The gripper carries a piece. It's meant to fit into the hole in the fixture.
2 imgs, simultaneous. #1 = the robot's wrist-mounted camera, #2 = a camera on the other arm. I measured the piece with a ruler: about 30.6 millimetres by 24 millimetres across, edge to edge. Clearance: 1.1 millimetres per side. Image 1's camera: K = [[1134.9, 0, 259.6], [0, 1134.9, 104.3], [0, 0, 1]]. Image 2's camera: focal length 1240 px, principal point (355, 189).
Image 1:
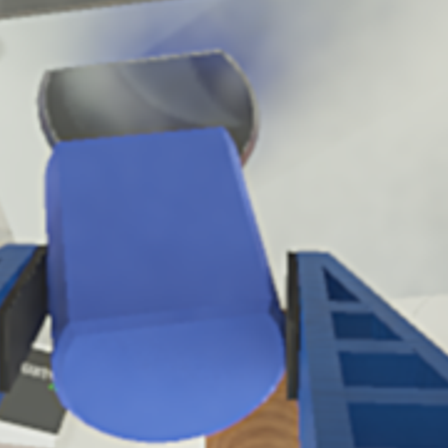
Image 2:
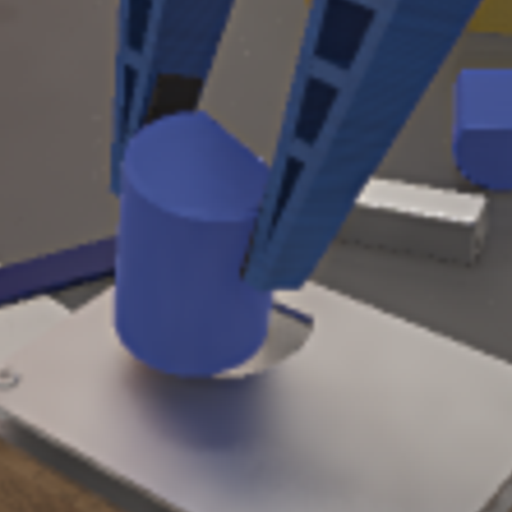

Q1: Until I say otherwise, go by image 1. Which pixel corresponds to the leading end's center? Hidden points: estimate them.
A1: (142, 176)
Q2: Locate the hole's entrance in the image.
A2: (148, 117)
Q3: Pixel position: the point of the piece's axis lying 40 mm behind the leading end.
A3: (173, 362)
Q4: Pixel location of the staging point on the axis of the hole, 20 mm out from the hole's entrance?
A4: (130, 201)
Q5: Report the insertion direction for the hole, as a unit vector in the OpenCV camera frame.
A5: [0.05, -0.58, 0.81]
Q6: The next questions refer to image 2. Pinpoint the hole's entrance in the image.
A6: (228, 321)
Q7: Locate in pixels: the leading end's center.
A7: (190, 321)
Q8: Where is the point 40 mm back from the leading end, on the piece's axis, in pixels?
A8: (211, 163)
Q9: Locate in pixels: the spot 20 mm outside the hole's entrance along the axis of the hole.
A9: (221, 238)
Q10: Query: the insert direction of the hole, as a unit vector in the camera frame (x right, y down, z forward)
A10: [0.02, 0.86, 0.52]
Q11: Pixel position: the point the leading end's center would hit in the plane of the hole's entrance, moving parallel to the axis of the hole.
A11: (192, 338)
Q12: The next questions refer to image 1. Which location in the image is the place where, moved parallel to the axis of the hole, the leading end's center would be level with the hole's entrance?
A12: (145, 160)
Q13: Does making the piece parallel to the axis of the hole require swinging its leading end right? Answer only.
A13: yes
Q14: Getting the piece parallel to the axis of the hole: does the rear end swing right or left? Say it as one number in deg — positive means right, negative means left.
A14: -13
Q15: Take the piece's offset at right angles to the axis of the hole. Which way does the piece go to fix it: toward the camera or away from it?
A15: Toward the camera, 8.4 mm.
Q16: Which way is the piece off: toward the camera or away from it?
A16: Away from the camera, 8.4 mm.
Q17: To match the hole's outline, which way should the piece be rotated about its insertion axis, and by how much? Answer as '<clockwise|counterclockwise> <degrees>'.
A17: counterclockwise 11
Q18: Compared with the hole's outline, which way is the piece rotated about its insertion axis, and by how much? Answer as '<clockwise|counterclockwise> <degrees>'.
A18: clockwise 11
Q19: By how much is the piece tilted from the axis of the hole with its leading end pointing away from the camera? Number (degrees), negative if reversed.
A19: +5
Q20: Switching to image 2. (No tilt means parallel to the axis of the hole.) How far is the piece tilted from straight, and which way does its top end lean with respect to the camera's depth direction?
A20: 10 degrees, top end toward the camera
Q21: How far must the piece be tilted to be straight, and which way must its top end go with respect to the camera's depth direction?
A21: 10 degrees, top end away from the camera
